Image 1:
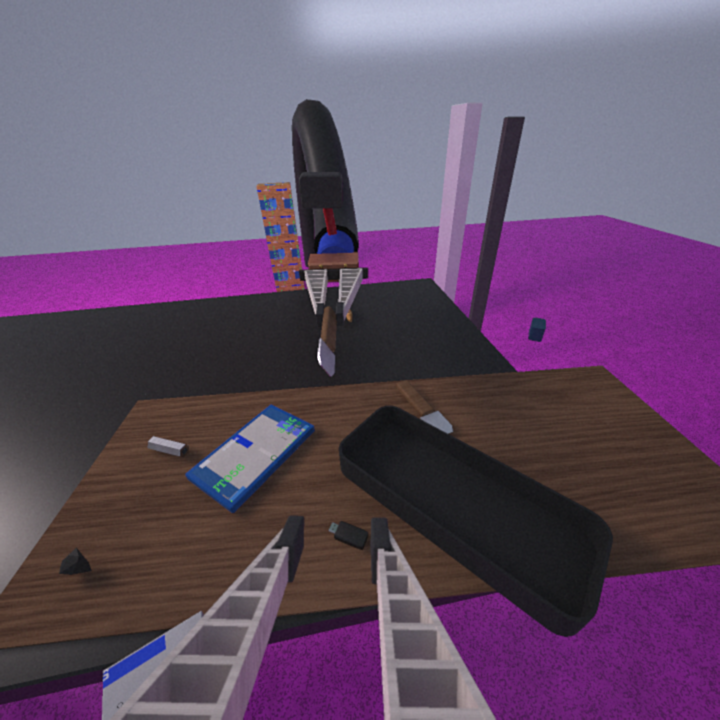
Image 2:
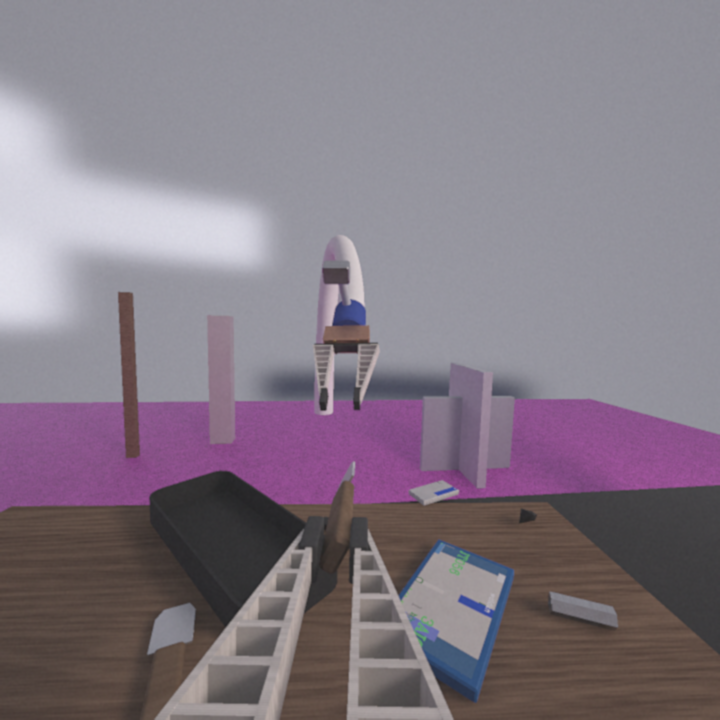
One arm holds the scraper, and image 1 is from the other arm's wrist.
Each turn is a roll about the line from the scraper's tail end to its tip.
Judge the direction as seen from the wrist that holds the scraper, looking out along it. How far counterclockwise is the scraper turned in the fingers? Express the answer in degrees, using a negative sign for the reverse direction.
-27

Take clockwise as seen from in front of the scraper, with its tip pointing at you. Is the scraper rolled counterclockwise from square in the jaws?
yes

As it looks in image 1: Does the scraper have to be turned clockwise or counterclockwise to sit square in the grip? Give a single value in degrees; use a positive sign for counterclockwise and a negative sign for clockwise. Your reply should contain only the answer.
-27

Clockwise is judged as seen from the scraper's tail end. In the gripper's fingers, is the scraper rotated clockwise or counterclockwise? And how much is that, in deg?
clockwise, 27°
